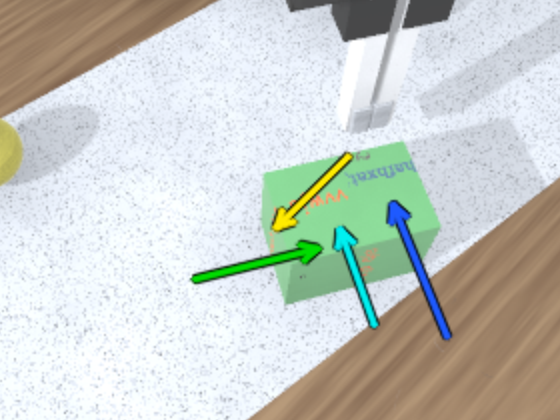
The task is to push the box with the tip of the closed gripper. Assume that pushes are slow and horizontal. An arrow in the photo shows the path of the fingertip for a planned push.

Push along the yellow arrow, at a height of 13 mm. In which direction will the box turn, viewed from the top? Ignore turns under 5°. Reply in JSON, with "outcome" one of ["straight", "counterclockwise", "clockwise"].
{"outcome": "counterclockwise"}
